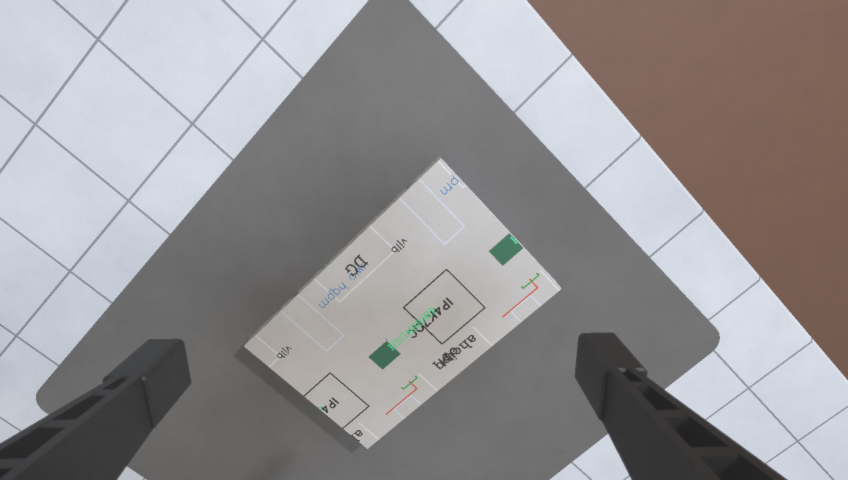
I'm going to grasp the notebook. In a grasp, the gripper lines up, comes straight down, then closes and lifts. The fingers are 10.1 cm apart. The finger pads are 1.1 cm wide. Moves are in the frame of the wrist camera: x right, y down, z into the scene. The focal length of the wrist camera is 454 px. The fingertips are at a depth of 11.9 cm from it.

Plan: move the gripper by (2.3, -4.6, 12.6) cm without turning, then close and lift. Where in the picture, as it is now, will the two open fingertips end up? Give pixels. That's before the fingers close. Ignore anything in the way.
(352, 213) and (540, 211)

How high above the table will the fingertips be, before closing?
0.8 cm

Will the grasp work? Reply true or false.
false
